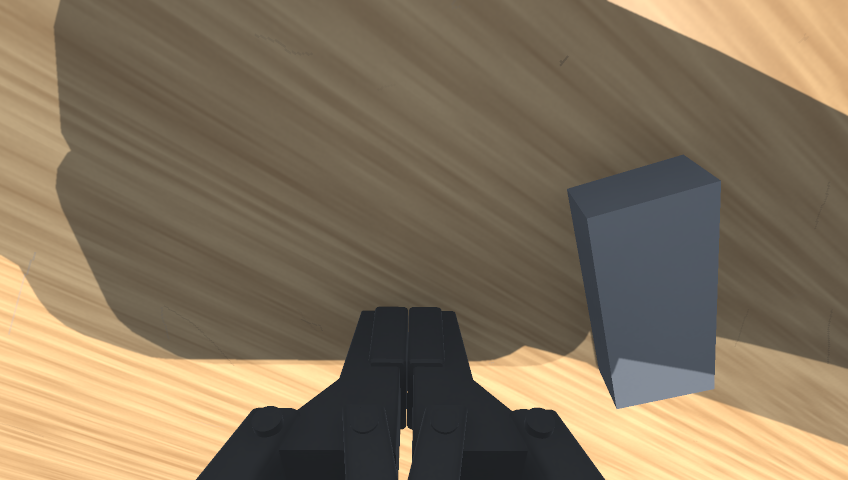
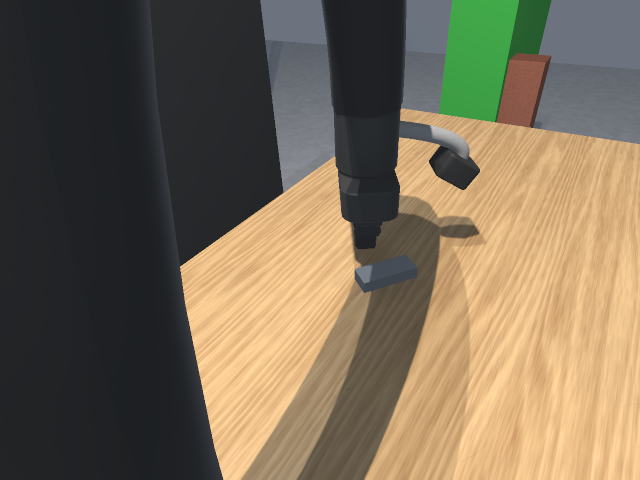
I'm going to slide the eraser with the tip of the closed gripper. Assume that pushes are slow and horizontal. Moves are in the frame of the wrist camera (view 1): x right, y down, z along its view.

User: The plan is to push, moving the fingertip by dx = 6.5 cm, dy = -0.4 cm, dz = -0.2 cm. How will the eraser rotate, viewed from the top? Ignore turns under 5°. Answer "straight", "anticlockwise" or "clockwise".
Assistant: anticlockwise

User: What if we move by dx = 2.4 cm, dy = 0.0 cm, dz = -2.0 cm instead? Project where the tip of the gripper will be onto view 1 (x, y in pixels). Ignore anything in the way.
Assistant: (539, 367)
